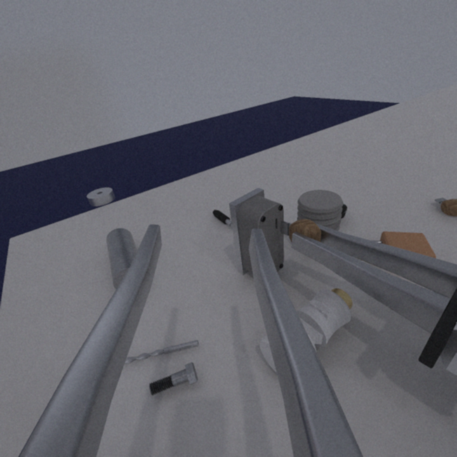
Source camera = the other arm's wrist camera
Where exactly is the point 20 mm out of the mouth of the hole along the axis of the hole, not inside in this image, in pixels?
(295, 232)
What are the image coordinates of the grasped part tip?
(281, 226)
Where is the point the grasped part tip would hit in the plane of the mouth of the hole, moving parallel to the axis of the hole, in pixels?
(275, 224)
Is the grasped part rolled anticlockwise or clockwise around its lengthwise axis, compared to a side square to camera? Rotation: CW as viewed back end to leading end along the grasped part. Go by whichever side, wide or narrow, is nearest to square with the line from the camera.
anticlockwise
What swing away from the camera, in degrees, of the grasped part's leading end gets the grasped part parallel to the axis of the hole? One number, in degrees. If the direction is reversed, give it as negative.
0
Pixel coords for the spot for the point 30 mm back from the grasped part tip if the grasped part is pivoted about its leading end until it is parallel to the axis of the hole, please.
(311, 240)
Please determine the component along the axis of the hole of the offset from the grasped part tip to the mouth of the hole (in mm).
7.0 mm
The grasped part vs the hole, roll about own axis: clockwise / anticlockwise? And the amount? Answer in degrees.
Unclear from this view: somewhere between 32° clockwise and 1° clockwise. I'd look again from closer, or from another side.
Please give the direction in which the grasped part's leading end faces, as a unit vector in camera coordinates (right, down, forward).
[-0.69, -0.28, 0.67]
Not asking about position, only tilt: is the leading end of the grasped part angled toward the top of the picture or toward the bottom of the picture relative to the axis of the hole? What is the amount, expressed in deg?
down, 4°
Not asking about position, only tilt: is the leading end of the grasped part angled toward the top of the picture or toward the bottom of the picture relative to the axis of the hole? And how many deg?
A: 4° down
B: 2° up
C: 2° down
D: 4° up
A
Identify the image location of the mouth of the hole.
(276, 224)
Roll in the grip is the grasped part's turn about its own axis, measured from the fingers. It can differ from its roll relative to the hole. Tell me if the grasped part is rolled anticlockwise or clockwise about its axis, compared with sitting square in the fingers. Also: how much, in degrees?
Hard to tell from this view: somewhere between 18° clockwise and 14° anticlockwise. A closer look or another angle would help.
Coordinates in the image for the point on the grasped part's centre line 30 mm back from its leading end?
(313, 237)
